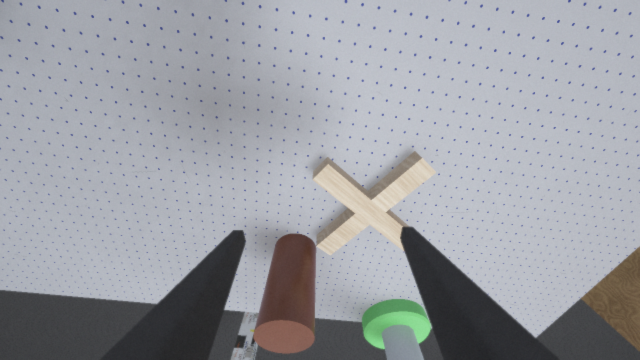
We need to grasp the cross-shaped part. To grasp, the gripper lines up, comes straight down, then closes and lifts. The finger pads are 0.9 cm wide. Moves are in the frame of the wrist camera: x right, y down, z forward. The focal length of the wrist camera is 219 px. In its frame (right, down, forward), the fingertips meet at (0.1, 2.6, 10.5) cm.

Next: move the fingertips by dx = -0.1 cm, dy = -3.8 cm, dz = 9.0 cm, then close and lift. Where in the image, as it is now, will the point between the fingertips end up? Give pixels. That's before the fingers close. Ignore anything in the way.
(320, 166)

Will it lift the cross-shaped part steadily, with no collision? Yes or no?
No

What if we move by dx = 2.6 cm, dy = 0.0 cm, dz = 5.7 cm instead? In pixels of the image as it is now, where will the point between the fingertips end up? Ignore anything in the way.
(356, 215)

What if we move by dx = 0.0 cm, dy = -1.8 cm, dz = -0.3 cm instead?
(322, 197)

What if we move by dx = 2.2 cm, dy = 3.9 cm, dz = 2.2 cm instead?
(360, 291)

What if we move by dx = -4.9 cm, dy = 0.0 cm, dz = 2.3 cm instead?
(239, 224)

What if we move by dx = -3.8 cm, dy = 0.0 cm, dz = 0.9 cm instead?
(248, 229)

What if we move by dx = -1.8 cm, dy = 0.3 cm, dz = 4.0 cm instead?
(294, 223)

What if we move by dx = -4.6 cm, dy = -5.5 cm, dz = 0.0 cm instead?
(226, 118)

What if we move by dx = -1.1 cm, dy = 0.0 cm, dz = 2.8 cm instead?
(304, 222)
